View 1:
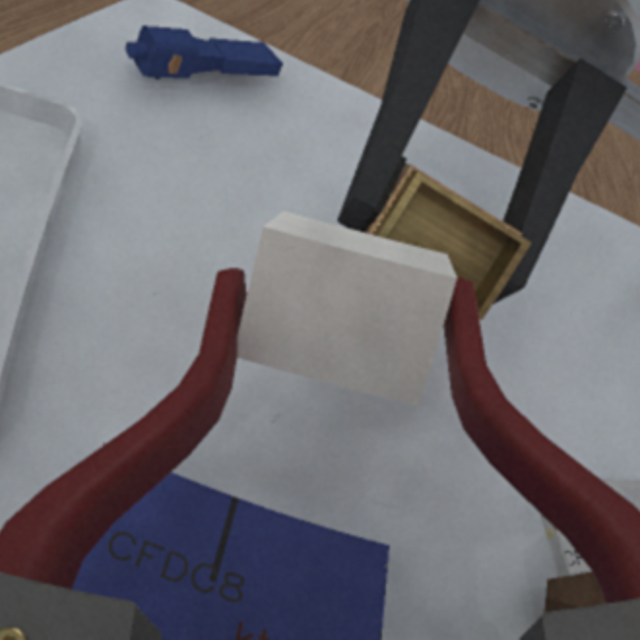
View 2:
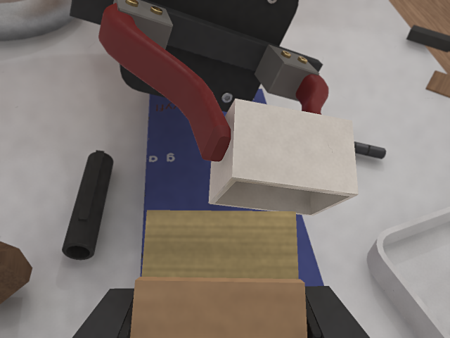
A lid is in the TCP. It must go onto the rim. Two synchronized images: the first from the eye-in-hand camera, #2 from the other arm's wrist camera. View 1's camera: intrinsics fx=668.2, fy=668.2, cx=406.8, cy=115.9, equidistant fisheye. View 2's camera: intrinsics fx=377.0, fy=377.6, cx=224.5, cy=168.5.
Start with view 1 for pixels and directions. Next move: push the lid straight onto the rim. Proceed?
Not yet. Tilt the lid's rear end 3 degrees right, pivoting on its leading end. Turn it 17 degrees clockwise, as seen from its rear end. Shift the lid 19 mm right and 6 mm up in the image. Then push it straight on.
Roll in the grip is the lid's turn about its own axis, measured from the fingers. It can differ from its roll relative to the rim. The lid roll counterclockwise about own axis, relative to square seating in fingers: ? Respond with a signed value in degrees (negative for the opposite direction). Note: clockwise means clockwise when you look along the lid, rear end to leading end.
-12
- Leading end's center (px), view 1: (350, 290)
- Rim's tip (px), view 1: (450, 248)
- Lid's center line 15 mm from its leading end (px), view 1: (344, 313)
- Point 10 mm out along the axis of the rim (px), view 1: (458, 256)
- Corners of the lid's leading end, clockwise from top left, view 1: (284, 210), (446, 254), (415, 364), (257, 322)
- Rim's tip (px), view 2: (222, 219)
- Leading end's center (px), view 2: (278, 200)
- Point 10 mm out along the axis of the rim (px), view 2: (223, 170)
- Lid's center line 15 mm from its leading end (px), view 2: (278, 142)
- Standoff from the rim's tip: 8 mm
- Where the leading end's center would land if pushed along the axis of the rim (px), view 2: (279, 232)
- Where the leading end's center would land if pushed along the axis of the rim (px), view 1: (350, 281)
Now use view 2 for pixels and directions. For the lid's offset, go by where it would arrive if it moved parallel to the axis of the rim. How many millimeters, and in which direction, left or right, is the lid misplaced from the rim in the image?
12 mm, right
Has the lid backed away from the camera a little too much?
Yes
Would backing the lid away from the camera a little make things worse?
Yes
